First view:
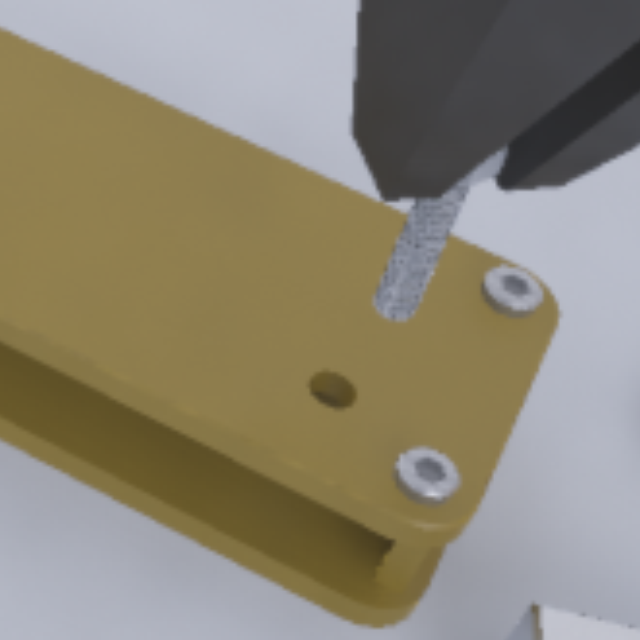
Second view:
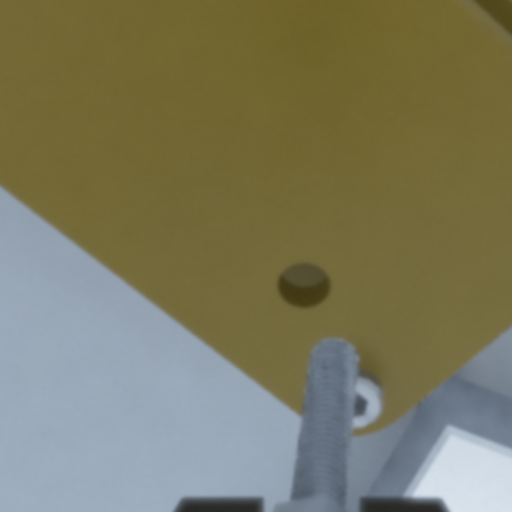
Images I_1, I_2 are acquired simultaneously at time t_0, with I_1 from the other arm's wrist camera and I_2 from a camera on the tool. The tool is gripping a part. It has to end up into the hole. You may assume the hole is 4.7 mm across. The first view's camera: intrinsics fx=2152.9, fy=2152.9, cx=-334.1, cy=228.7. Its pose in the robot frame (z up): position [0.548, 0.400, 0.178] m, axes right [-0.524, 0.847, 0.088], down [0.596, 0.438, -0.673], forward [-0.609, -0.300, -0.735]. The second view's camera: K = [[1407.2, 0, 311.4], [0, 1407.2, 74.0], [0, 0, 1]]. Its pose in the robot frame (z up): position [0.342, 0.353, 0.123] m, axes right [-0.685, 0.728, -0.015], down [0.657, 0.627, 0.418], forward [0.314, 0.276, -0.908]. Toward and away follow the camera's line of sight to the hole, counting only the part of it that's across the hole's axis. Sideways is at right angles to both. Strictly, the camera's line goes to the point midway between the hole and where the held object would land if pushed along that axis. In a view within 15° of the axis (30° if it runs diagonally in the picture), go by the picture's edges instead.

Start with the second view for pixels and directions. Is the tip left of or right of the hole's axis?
Right

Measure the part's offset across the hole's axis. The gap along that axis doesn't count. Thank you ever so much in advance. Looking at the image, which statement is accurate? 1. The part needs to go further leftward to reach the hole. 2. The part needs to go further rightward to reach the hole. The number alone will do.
1

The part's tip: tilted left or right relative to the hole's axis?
Right

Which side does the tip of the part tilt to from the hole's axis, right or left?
Right

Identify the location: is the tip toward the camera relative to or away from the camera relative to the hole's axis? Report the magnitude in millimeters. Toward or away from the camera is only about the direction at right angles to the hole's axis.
Toward, 0.8 mm

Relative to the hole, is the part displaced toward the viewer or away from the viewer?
Toward the viewer
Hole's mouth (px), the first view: (332, 389)
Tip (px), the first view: (394, 305)
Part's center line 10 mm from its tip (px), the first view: (423, 235)
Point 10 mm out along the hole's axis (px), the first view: (366, 324)
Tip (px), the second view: (334, 357)
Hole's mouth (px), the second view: (304, 285)
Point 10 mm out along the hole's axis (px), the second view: (301, 352)
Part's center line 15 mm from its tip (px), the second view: (320, 482)
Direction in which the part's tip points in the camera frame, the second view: [0.08, -0.42, 0.91]
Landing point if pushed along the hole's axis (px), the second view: (334, 278)
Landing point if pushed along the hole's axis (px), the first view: (354, 381)

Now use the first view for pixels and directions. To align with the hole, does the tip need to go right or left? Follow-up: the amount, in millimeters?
Left, 1.5 mm

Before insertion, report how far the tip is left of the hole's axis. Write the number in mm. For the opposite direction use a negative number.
-1.5
